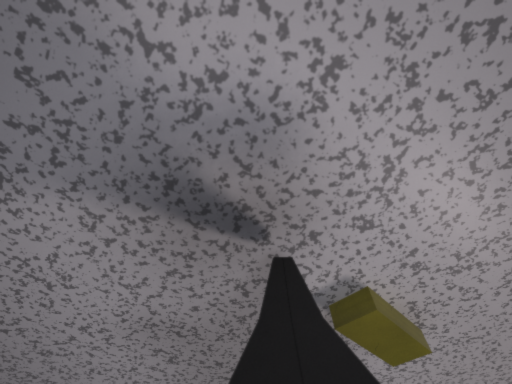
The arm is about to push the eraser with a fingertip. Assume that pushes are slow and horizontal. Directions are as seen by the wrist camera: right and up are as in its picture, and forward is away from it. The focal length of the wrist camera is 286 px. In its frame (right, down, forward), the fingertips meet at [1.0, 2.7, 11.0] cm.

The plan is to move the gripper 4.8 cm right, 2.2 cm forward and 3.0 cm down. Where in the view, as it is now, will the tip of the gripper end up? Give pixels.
[382, 313]

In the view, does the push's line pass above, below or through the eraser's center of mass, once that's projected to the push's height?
Above it

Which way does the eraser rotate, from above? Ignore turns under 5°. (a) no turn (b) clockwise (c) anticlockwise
b

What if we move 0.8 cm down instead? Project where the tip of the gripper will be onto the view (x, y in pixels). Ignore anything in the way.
[282, 282]

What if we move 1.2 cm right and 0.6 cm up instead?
[314, 245]
